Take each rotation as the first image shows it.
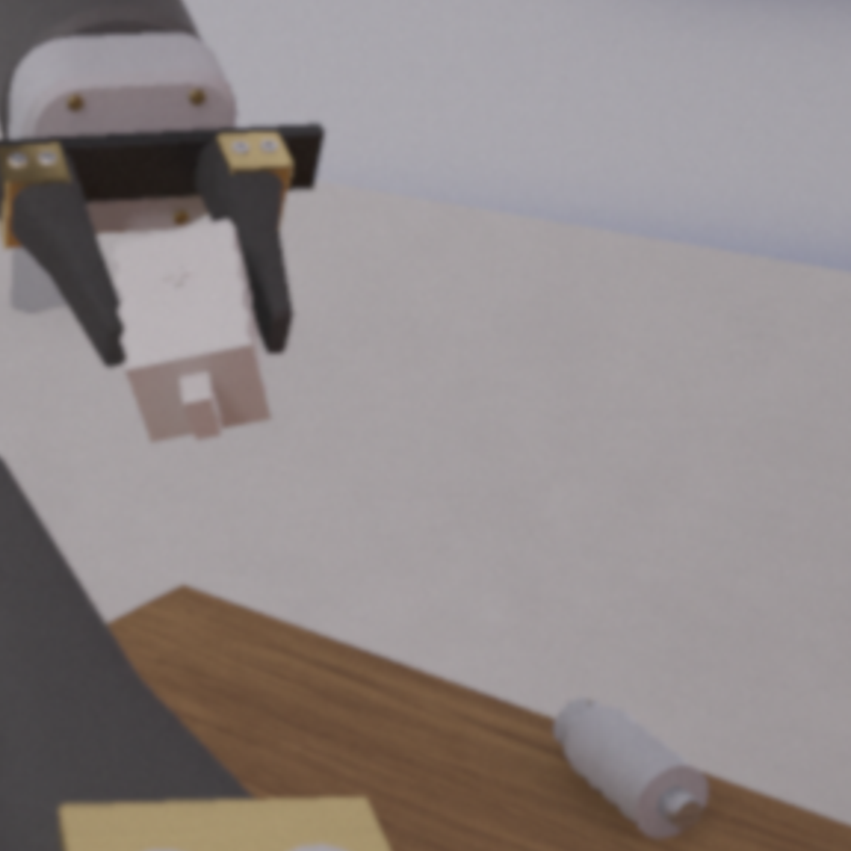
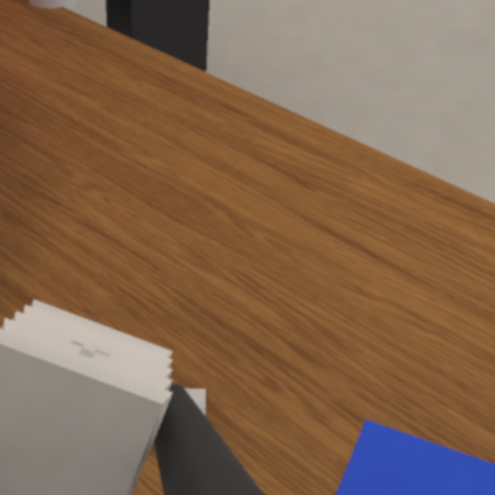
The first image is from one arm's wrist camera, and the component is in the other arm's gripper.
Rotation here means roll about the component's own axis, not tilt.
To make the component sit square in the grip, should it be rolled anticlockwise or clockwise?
Clockwise
